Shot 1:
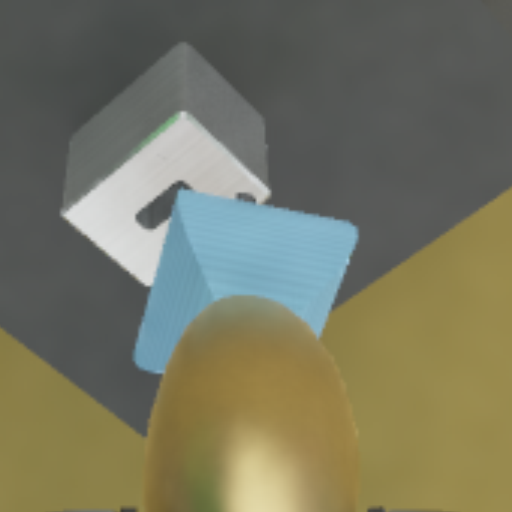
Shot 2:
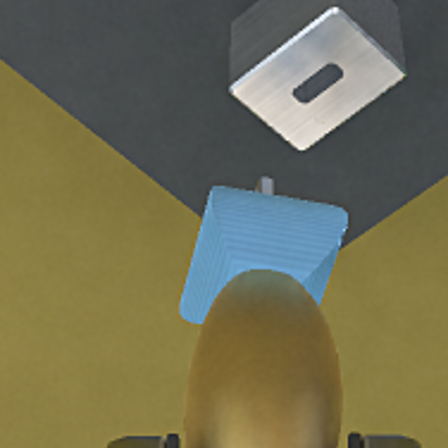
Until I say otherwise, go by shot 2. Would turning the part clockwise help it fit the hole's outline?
Yes.

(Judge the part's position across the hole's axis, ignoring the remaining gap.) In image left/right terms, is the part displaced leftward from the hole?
Yes

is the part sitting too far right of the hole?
no

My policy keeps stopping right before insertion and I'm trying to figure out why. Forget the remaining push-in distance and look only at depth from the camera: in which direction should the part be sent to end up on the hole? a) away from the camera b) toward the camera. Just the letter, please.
b

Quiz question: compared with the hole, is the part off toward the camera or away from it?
Away from it

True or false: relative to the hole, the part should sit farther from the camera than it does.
False
